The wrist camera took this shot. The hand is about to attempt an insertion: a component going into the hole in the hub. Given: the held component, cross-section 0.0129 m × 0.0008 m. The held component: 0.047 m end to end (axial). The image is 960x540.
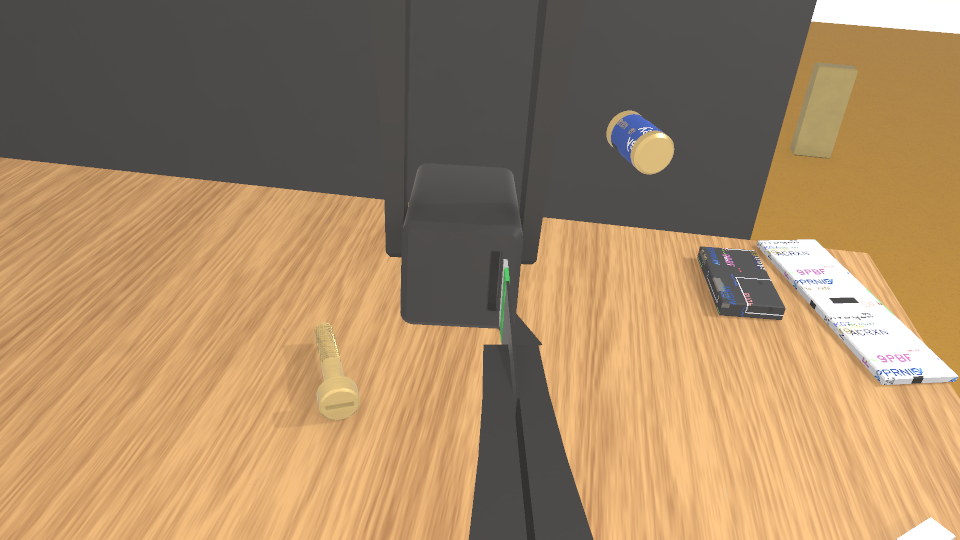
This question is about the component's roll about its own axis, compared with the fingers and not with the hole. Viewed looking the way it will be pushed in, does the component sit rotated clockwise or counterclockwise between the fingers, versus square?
clockwise
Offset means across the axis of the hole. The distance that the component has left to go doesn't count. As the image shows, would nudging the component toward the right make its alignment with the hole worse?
Yes
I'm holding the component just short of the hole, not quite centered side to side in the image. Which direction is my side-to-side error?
Rightward.
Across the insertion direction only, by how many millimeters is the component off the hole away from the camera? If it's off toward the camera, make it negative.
-4 mm
